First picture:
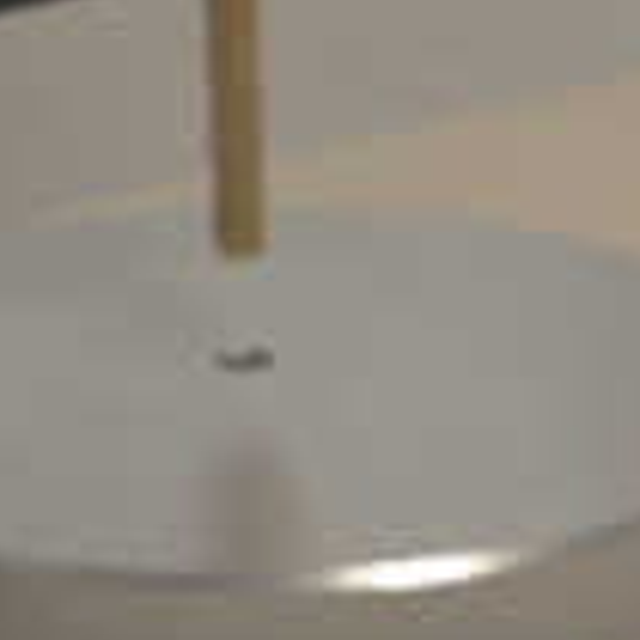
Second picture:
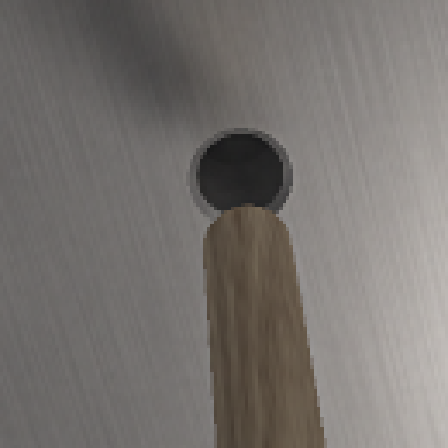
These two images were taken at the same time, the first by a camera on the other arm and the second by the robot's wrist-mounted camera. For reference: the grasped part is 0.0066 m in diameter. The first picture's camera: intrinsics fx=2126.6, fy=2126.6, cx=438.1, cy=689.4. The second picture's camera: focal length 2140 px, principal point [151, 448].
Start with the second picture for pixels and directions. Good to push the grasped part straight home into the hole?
Yes. It's lined up and straight, so push it straight in.
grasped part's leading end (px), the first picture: [240, 251]
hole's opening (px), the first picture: [244, 359]
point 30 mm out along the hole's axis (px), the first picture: [237, 136]
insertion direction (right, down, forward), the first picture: [-0.01, 0.88, 0.48]
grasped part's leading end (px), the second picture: [247, 247]
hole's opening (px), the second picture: [240, 178]
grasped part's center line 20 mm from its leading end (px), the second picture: [260, 360]
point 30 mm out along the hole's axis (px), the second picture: [259, 329]
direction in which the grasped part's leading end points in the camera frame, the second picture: [0.00, -0.45, 0.89]
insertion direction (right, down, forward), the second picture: [-0.01, -0.45, 0.89]
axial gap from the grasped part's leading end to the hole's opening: 0.015 m
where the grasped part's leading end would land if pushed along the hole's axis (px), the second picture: [239, 178]
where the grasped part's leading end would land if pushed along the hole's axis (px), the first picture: [243, 359]
